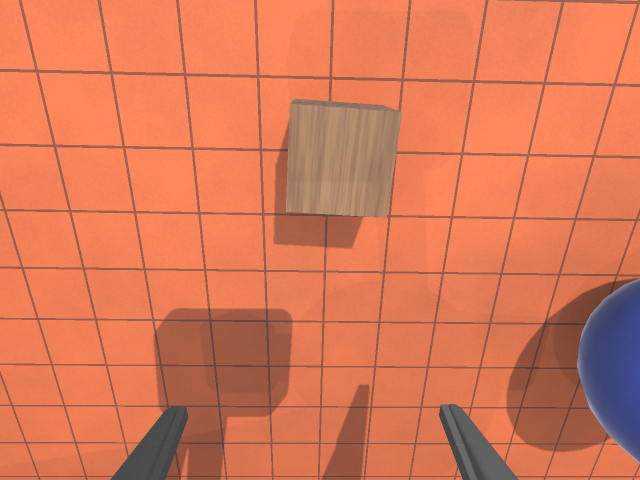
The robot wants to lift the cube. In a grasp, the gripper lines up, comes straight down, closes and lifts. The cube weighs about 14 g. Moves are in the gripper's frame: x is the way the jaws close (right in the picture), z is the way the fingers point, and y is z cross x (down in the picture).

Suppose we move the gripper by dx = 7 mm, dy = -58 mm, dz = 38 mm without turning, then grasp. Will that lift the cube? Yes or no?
Yes

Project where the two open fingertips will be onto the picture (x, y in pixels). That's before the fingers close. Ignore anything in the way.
(228, 154) and (449, 154)

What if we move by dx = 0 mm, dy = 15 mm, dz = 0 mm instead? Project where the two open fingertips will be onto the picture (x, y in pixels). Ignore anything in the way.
(194, 452) and (432, 449)

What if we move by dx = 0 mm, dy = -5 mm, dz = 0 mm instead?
(185, 396) and (441, 394)

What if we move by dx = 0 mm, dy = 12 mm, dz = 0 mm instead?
(193, 445) and (433, 443)

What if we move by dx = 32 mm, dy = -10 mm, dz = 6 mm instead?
(313, 364) and (557, 362)

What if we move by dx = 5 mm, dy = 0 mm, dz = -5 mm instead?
(201, 427) and (465, 424)

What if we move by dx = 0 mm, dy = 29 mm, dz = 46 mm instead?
(232, 374) and (395, 373)
